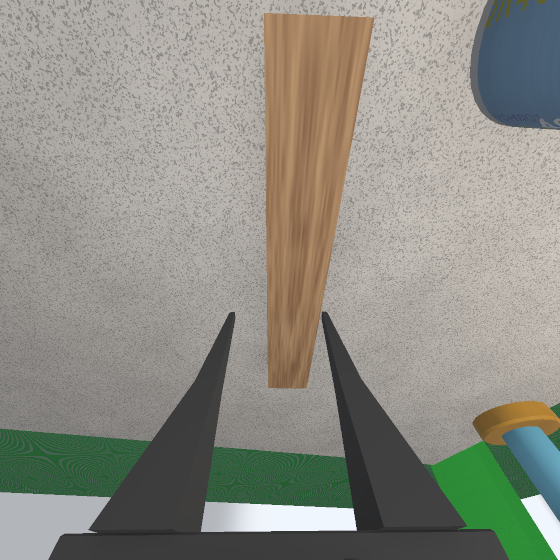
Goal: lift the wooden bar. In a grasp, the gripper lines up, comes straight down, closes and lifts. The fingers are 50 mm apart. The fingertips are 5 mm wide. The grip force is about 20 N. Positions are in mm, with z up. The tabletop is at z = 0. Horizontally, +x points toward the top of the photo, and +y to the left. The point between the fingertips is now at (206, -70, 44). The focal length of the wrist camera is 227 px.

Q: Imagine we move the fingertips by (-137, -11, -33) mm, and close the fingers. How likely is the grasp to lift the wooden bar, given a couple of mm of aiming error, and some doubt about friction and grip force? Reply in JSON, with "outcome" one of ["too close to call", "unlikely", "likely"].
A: {"outcome": "too close to call"}

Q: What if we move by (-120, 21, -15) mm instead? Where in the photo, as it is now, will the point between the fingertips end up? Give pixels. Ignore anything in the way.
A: (256, 394)

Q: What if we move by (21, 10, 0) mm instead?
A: (258, 285)

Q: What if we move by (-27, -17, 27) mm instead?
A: (309, 384)

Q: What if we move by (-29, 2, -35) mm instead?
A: (275, 309)

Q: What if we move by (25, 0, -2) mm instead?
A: (278, 276)

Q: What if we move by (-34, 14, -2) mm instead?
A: (258, 347)

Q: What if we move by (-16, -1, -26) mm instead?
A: (280, 304)
